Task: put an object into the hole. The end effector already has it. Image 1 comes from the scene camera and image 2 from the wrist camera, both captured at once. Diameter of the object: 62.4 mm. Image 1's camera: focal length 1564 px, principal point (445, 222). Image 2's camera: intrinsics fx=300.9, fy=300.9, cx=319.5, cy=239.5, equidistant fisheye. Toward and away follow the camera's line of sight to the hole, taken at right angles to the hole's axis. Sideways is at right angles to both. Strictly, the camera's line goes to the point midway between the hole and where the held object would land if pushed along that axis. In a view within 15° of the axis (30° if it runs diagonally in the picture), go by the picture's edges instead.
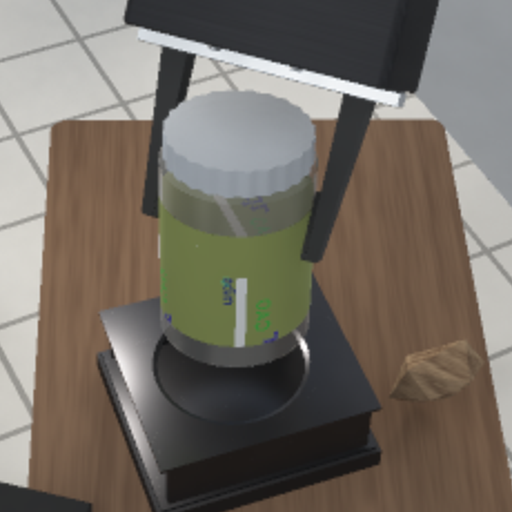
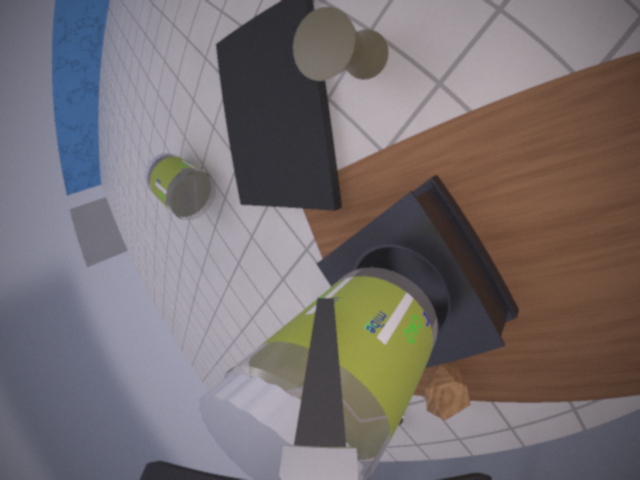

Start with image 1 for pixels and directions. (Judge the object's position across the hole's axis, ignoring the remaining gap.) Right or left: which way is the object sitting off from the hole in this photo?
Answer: right

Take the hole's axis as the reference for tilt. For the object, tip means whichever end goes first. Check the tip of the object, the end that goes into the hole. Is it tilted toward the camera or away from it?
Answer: Toward the camera

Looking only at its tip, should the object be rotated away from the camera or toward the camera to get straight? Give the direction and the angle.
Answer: Away from the camera, 10°

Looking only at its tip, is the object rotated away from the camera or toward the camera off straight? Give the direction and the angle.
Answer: Toward the camera, 10°

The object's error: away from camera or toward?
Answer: Away from the camera.
